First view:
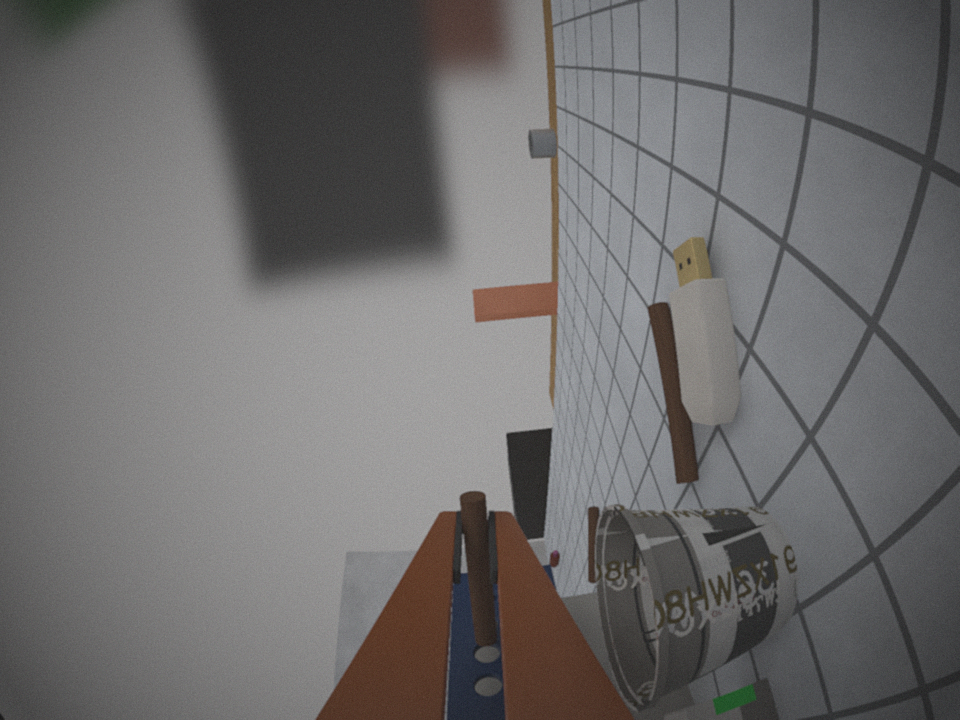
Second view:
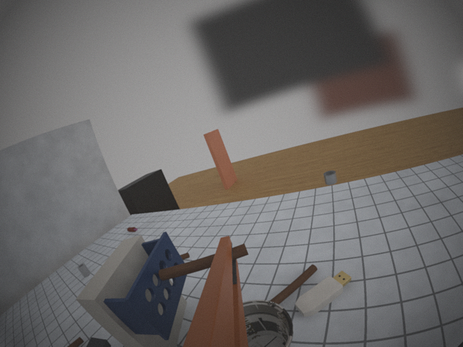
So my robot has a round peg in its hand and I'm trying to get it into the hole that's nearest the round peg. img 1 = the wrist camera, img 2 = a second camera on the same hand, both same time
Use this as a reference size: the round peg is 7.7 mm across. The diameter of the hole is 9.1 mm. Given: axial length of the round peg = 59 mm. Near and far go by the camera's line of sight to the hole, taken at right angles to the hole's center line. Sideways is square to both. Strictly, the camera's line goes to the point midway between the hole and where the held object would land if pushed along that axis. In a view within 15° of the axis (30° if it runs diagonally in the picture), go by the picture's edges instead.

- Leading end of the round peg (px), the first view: [486, 639]
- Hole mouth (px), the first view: [486, 651]
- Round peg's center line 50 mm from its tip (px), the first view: [474, 522]
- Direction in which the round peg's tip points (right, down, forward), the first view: [0.07, 0.99, 0.12]
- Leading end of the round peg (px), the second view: [161, 275]
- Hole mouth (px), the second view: [157, 279]
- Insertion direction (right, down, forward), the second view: [-0.94, 0.33, 0.11]
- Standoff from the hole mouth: 2 mm
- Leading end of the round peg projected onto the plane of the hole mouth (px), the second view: [159, 275]
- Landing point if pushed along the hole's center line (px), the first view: [486, 642]
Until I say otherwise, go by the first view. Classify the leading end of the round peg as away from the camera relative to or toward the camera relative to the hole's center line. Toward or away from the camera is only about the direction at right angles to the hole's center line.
Away
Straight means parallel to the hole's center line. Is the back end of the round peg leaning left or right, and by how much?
Right, 3°
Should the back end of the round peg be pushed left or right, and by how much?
Left, 3°
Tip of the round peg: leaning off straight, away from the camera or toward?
Toward
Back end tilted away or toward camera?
away
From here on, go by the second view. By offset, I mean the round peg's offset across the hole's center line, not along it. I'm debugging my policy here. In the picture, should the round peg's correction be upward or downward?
Downward
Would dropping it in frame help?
Yes
